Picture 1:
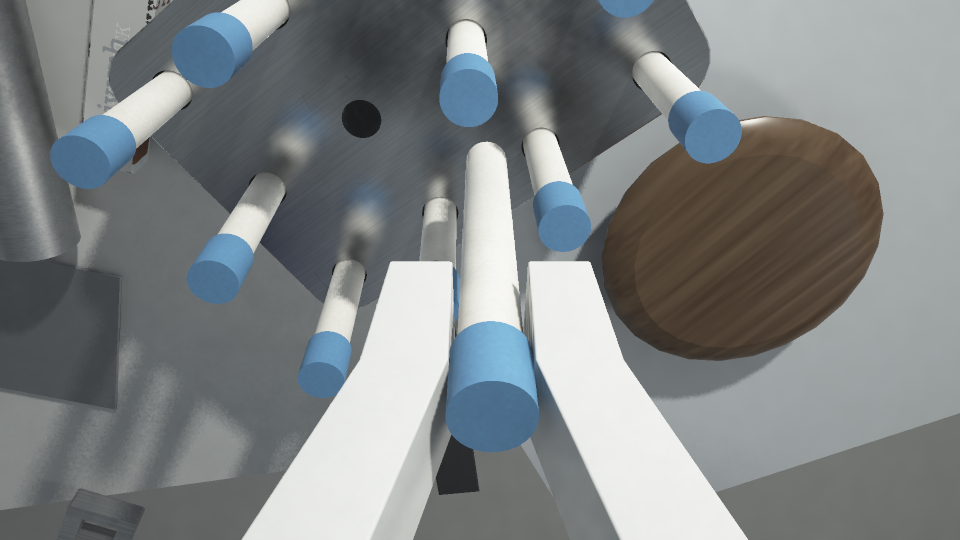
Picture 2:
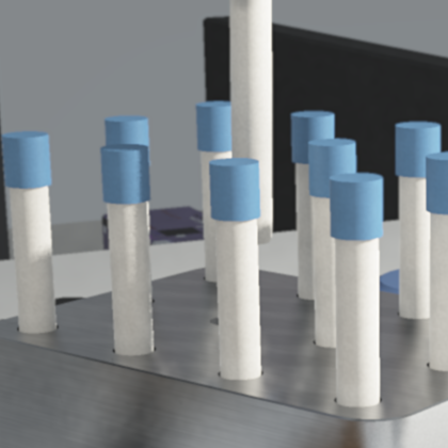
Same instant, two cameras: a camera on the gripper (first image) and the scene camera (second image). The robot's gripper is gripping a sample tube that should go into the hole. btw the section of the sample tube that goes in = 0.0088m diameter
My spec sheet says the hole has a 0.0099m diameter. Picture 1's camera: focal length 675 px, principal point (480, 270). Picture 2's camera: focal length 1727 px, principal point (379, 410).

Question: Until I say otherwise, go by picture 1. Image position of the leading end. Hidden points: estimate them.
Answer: (486, 159)
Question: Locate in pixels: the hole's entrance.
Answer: (361, 119)
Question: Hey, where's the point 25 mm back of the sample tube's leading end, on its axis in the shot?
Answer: (487, 206)
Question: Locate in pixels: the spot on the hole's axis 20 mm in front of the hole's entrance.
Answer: (350, 147)
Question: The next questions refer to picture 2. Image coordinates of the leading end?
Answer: (252, 241)
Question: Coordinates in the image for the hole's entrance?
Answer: (230, 320)
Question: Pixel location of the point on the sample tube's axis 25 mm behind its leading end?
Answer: (251, 128)
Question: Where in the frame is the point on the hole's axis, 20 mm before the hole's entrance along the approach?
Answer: (227, 239)
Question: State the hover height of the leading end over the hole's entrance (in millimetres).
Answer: 25.7
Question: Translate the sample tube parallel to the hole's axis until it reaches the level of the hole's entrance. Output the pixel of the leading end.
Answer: (255, 353)
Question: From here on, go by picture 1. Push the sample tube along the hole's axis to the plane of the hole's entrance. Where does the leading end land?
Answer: (482, 121)
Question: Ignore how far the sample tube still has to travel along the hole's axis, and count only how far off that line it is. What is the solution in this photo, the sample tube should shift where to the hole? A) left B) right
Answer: A
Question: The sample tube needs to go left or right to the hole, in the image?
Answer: Left
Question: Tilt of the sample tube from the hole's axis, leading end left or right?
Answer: right
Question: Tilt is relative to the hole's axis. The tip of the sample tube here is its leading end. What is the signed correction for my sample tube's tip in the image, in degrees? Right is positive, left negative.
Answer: -2°
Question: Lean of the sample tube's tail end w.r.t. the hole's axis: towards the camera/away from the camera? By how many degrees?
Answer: 1° towards
